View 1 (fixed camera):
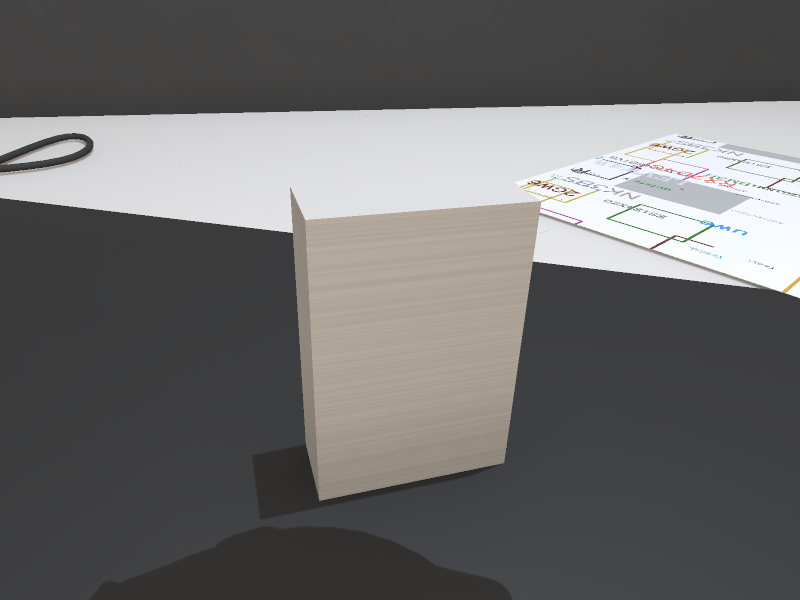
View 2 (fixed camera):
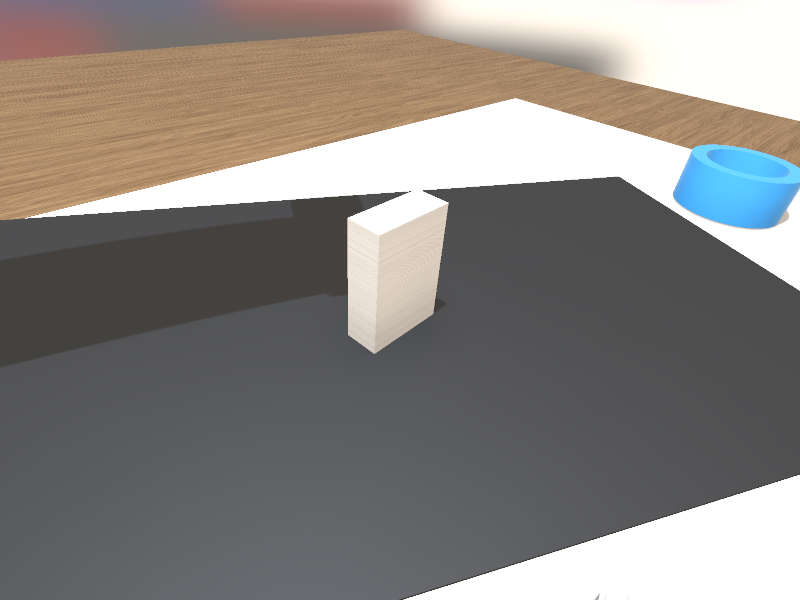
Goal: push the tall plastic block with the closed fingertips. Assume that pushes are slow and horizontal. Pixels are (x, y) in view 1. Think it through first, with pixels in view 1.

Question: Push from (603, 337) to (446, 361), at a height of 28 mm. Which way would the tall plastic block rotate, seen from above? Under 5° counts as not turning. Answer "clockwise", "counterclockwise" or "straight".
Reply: Center of mass: (408, 338)
Looking along the push, its line passes 7 mm right of the center of mass.
Pushing on the right turns it counterclockwise.
Answer: counterclockwise
